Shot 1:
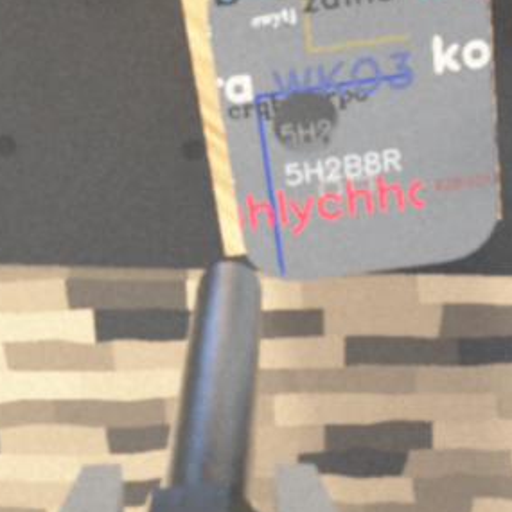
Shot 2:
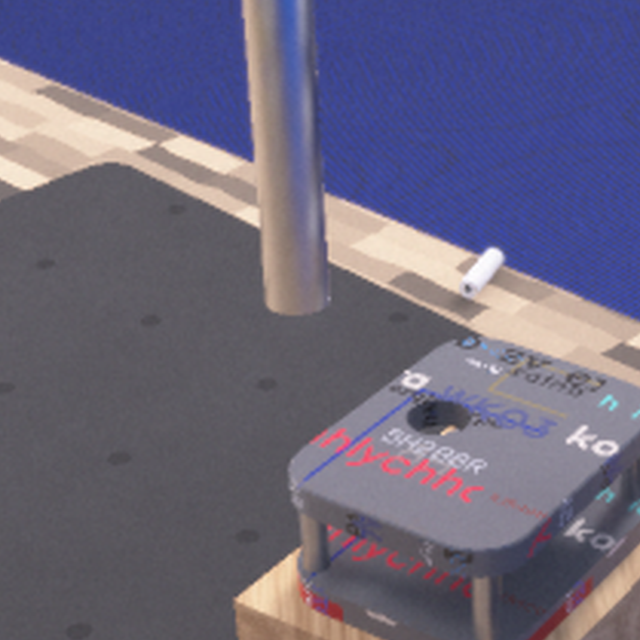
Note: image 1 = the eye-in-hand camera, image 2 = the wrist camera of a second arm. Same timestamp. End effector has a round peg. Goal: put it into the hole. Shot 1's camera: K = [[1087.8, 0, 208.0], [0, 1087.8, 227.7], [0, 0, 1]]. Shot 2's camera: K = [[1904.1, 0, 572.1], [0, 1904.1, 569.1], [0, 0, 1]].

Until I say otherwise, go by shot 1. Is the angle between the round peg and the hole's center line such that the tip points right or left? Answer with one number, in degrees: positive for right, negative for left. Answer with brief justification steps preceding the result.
Tip at (229, 292)
50 mm back along its center line: (209, 469)
If it were straight, that would be at (228, 487)
The difference has a component of 16.2 px left
At about 8.21 px/mm, that's 16.2 / 8.21 = 2.0 mm
Its back end leans asin(2.0 / 50) = 2° that way, so its tip points right
Final answer: +2
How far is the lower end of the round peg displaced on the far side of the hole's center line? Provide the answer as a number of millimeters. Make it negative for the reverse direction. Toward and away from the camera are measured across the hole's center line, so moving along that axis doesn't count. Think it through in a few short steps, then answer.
Shot 1: tip at (229, 292), hole at (306, 122)
Shot 2: tip at (297, 301), hole at (438, 417)
Let g be the gap along the axis, d the offset away from shot 1's camera, and s the offset to the right in shot 1
s ≈ -15.3 mm
In shot 1 it looks 24.8 mm out along the axis: 0.34 g + 0.93 d + 0.11 s = 24.8
In shot 2 it looks 20.3 mm out along the axis: 0.84 g - 0.42 d - 0.34 s = 20.3
Solving: g = 27.2 mm, d = 18.5 mm
Final answer: +18.5
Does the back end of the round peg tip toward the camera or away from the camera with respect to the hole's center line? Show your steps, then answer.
If it were straight, the round peg would be seen about 28° from end-on
It's seen about 25° from end-on
Its back end leans 28 - 25 = 3° toward the camera, so its tip points away from the camera
Final answer: Toward
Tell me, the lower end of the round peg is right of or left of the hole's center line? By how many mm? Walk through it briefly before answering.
Tip at (229, 292), hole at (306, 122)
Gap along the axis ≈ 27.1 mm
Pushed straight in, it lands at (229, 223)
Its miss has a component of 83.9 px left
Scale that way ≈ 5.5 px/mm
Offset = 83.9 / 5.5 = 15.3 mm
Final answer: Left, 15.3 mm
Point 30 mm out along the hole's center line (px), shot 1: (318, 188)
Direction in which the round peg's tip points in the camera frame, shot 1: [0.06, -0.37, 0.93]
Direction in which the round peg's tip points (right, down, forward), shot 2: [-0.02, 0.84, 0.55]
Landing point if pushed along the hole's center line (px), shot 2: (307, 434)
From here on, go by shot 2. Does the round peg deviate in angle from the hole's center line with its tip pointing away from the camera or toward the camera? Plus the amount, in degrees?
Toward, 4°
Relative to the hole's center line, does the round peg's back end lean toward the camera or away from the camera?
Away
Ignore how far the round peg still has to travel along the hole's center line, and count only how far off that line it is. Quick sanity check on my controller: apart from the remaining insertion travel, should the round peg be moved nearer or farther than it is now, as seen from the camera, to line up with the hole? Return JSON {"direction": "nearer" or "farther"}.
{"direction": "farther"}
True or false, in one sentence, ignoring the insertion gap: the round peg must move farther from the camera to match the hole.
True, it must move farther from the camera.
